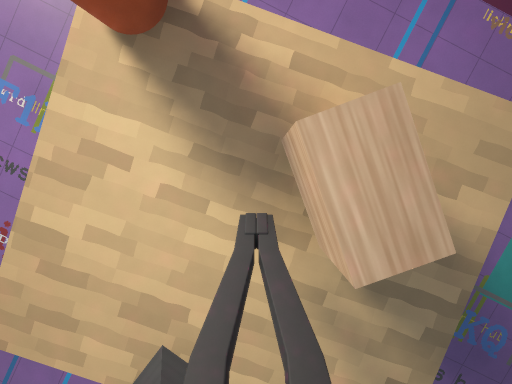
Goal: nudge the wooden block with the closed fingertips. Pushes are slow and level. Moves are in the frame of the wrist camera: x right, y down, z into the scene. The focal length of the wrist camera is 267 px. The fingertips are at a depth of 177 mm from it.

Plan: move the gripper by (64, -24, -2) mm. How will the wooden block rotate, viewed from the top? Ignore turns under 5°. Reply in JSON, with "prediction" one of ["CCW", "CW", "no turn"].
{"prediction": "no turn"}

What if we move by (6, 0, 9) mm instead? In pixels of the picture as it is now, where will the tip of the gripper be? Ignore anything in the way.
(265, 219)

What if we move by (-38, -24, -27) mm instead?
(189, 184)

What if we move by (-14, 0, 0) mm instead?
(234, 221)

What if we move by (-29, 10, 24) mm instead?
(218, 231)
